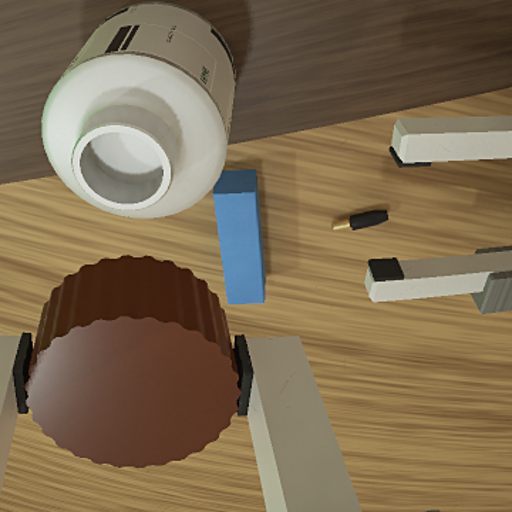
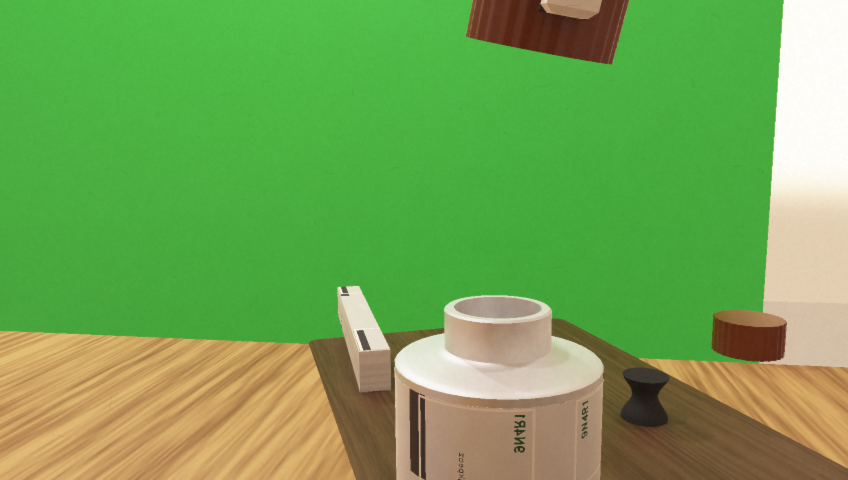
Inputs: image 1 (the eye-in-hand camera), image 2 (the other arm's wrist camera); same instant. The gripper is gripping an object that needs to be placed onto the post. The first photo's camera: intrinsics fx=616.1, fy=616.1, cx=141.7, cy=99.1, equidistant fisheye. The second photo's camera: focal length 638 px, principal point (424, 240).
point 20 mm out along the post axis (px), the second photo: (497, 255)
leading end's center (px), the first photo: (133, 334)
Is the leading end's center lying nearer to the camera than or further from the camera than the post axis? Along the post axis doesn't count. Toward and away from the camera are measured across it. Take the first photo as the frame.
nearer
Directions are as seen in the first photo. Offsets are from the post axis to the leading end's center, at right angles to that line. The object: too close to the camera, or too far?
Too close
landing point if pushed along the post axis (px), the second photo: (533, 323)
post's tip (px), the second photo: (497, 306)
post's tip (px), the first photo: (121, 169)
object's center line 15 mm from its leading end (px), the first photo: (132, 372)
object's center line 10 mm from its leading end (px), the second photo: (545, 18)
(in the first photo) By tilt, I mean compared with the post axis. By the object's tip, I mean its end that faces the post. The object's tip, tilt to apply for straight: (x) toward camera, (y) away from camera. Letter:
x
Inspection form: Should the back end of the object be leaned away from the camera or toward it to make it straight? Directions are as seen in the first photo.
The back end should be leaned 14° away from the camera.
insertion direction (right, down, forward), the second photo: [0.01, 0.99, 0.14]
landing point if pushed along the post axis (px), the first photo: (181, 151)
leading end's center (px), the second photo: (538, 50)
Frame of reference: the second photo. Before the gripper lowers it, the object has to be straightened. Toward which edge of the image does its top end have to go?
Left
